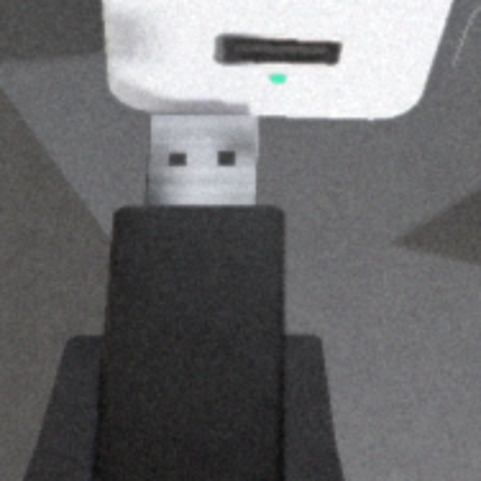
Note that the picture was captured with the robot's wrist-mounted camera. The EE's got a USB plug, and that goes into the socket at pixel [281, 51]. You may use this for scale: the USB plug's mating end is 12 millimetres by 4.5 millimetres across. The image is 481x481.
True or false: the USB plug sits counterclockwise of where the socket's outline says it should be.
True.

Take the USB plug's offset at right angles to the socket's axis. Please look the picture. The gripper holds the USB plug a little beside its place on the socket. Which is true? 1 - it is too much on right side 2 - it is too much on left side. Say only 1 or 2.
2

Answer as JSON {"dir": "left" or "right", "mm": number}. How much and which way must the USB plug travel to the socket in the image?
{"dir": "right", "mm": 8}

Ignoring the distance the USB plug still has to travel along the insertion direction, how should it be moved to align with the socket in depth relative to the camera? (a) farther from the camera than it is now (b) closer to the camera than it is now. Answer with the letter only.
b

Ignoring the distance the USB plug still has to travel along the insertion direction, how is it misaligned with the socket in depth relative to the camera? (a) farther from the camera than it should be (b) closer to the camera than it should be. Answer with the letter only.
a
